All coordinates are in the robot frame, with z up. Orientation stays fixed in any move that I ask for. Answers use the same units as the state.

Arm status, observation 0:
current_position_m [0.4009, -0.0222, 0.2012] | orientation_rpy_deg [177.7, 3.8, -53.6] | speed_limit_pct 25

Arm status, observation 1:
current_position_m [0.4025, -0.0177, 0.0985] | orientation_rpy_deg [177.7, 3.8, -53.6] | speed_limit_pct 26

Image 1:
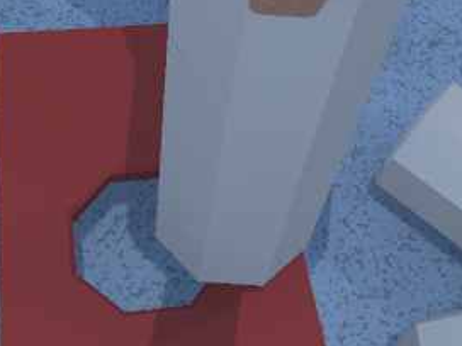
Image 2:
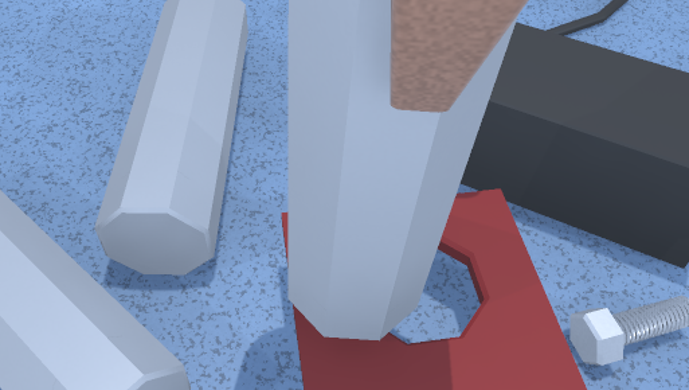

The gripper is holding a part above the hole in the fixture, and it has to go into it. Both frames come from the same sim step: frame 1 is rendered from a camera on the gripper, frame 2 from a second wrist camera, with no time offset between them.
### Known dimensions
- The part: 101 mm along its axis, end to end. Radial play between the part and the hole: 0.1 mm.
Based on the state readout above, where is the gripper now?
[0.4025, -0.0177, 0.0985]
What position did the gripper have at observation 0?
[0.4009, -0.0222, 0.2012]
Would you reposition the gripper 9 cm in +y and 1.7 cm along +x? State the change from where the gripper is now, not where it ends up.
[0.0170, 0.0900, 0.0000]
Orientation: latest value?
[177.7, 3.8, -53.6]
